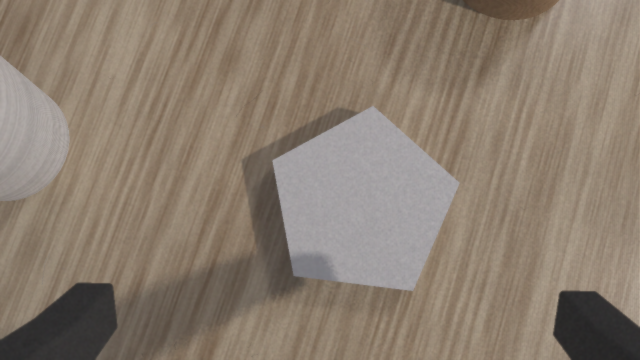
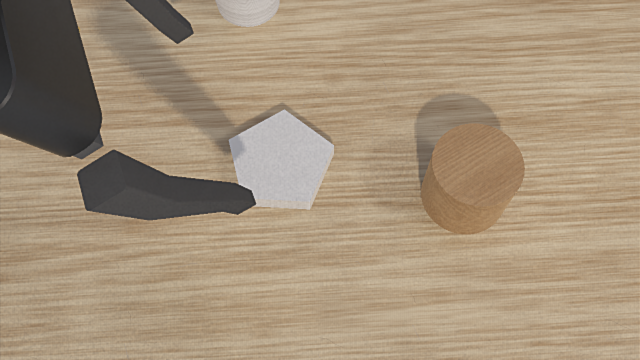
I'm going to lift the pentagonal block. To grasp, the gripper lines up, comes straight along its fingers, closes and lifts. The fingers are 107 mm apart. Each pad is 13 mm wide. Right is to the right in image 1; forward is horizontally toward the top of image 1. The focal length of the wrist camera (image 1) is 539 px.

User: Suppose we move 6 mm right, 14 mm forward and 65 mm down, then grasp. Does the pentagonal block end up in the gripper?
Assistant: Yes.

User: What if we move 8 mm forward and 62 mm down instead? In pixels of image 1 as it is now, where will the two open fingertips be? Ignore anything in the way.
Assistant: (182, 268) and (480, 272)

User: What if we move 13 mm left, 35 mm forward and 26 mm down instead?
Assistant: (109, 181) and (466, 186)

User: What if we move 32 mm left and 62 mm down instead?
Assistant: (92, 292) and (391, 297)

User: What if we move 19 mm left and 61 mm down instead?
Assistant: (128, 292) and (429, 297)
